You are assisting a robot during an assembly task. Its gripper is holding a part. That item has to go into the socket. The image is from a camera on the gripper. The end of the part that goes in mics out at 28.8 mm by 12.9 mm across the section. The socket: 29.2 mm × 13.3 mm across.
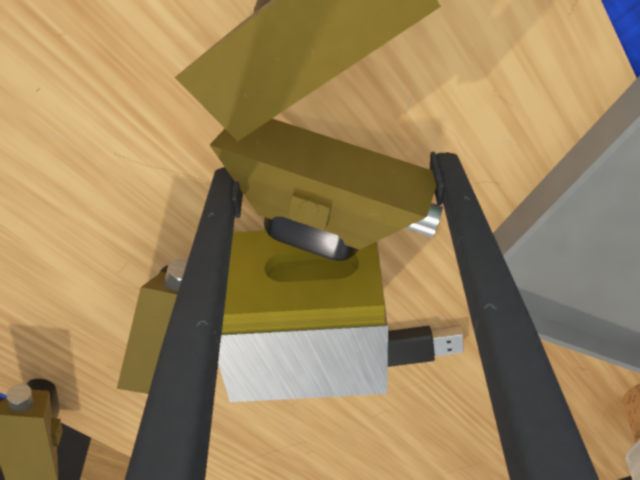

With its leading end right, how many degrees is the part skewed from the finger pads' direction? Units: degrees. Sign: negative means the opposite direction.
-14
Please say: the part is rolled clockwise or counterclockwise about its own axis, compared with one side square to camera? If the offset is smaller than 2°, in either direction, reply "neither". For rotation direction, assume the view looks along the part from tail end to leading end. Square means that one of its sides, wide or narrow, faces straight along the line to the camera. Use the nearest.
clockwise
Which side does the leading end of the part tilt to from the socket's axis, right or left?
left
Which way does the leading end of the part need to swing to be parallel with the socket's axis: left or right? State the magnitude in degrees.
14° right
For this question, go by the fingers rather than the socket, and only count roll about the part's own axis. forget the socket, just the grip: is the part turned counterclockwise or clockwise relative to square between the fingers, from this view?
clockwise
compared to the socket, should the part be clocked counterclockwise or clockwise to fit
counterclockwise
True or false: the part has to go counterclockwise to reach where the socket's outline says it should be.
True.
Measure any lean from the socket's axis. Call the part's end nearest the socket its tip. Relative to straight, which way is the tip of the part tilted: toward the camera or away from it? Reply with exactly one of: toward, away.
toward
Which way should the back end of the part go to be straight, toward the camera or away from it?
Toward the camera, by 2°.
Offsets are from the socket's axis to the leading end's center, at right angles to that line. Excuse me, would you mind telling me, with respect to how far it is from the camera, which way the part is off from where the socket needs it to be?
Too near the camera
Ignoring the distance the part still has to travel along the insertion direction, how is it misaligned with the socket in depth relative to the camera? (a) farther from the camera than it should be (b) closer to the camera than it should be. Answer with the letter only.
b
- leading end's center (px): (310, 237)
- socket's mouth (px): (311, 264)
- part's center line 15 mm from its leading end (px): (319, 197)
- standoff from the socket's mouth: 13.4 mm
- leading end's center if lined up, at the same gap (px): (308, 232)
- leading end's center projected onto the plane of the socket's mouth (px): (313, 270)
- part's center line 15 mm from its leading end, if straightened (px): (306, 198)
